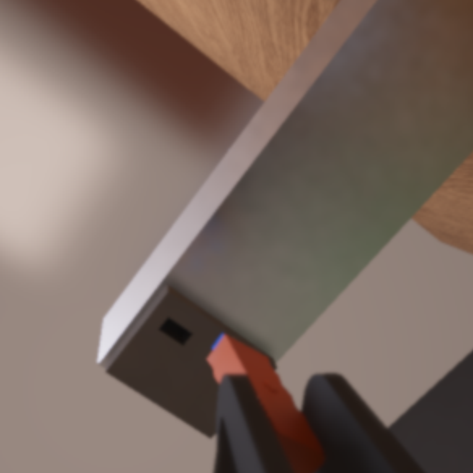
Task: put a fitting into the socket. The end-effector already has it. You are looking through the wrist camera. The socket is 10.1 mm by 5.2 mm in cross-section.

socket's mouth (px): [175, 331]
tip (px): [231, 347]
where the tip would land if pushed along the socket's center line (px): [213, 291]
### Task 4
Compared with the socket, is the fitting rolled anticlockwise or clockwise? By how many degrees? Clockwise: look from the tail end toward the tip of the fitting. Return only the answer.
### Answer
4 degrees anticlockwise
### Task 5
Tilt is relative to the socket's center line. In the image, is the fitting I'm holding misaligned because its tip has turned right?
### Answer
No
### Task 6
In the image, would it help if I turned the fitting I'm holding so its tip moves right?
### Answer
Yes
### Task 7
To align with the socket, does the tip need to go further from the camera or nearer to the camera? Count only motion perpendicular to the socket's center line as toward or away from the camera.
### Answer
further
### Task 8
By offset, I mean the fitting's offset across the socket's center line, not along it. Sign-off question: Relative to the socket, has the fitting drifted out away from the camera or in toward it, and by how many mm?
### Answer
In toward the camera, 11 mm
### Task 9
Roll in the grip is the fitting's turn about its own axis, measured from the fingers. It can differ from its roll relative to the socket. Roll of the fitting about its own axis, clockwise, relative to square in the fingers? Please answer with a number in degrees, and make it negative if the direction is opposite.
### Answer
31
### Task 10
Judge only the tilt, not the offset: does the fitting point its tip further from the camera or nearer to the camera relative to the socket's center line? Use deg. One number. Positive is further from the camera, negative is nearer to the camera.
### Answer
-2
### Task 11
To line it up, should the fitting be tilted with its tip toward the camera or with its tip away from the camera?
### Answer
Tilt it 2° with its tip away from the camera.
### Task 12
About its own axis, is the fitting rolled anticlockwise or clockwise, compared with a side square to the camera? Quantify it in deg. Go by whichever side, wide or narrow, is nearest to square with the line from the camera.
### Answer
30 degrees anticlockwise
